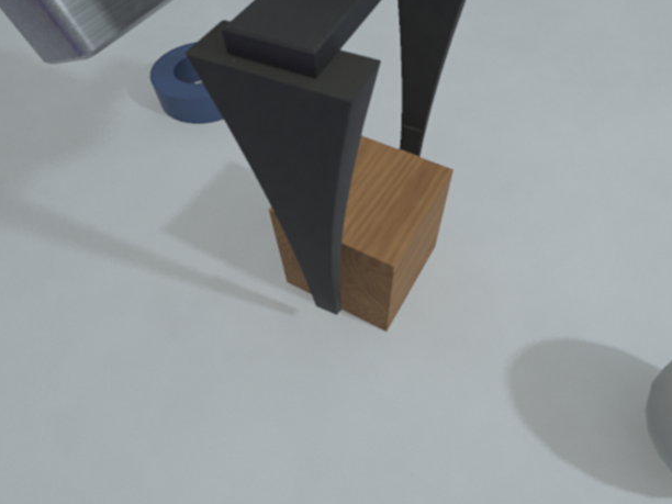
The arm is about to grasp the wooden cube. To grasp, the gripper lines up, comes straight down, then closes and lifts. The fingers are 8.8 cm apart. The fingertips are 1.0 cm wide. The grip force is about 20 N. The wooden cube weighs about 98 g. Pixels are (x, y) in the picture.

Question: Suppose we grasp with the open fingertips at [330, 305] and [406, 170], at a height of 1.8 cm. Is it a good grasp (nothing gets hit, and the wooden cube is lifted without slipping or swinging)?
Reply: Yes
